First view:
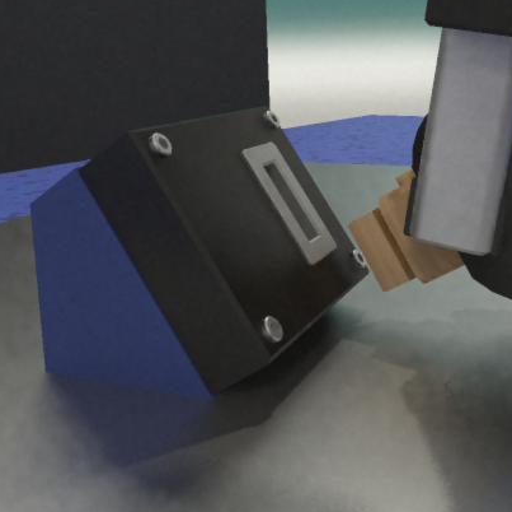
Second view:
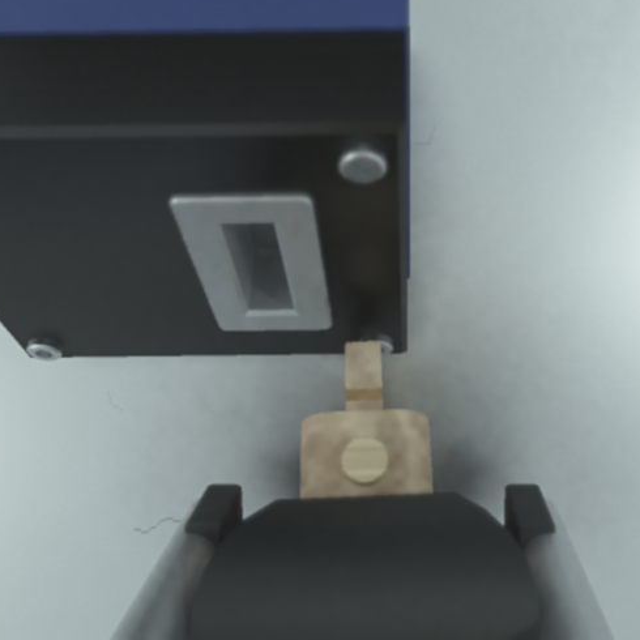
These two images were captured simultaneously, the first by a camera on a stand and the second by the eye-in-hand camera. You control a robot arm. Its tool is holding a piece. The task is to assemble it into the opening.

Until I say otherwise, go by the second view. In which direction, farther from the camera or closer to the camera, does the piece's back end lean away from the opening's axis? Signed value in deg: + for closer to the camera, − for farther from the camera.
-3

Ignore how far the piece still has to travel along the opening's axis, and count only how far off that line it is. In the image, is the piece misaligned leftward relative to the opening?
No

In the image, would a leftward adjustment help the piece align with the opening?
Yes

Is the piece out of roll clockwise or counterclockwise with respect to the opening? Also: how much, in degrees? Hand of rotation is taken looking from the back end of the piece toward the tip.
1 degree clockwise

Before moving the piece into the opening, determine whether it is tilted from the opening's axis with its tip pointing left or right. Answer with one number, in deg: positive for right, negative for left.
-2

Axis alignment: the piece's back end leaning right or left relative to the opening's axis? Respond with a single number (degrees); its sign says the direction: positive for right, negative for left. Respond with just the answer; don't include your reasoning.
2

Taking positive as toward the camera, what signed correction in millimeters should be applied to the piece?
+21.9 mm
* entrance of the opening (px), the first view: (292,200)
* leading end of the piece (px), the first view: (368,256)
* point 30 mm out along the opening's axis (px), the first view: (382,141)
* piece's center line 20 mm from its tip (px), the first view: (429,225)
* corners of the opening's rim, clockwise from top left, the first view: (263,165), (275,161), (320,234), (310,240)
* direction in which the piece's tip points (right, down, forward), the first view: [-0.80, 0.46, 0.38]
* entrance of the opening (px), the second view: (259,273)
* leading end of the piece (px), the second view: (364,367)
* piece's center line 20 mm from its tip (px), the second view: (367,481)
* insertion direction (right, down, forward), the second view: [-0.01, -0.85, 0.52]
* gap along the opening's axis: 3.7 mm
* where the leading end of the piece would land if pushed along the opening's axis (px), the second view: (365,349)
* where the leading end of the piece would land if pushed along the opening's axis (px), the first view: (357,262)
